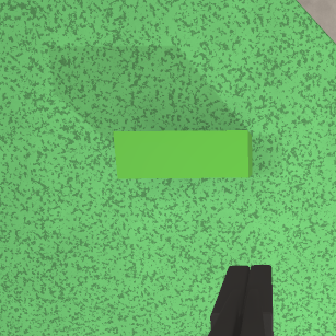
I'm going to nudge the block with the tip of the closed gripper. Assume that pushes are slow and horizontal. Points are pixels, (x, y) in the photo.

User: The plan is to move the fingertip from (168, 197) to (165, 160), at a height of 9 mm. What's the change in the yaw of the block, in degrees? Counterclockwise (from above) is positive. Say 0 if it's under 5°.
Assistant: -19
